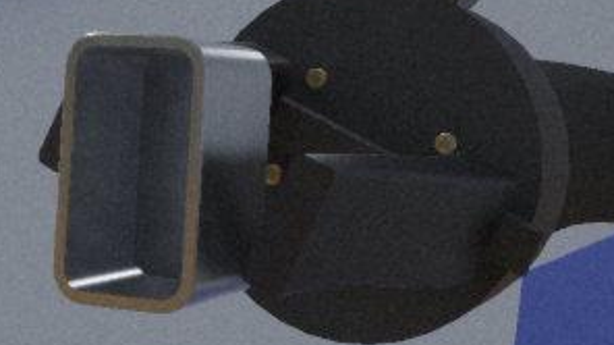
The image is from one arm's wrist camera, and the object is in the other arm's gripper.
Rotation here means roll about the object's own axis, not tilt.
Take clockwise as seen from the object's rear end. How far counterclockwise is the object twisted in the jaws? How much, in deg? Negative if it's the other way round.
-23
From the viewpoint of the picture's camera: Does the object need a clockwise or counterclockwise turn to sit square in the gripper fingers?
clockwise
